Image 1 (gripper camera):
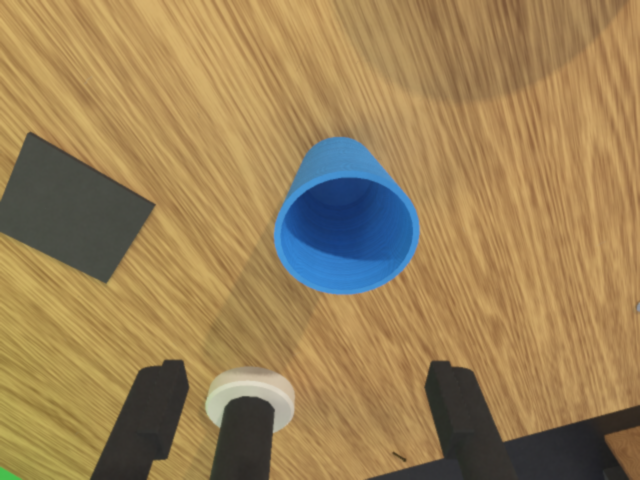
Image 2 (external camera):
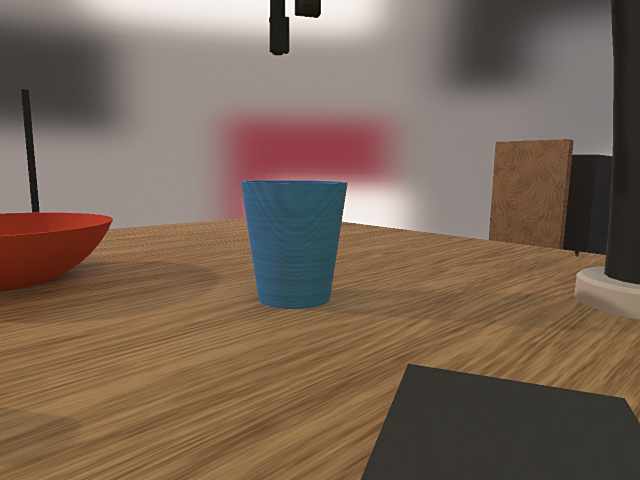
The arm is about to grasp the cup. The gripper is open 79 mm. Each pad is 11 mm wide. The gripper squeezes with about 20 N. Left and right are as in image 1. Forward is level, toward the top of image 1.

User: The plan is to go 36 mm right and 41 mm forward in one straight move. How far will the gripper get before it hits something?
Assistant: All the way
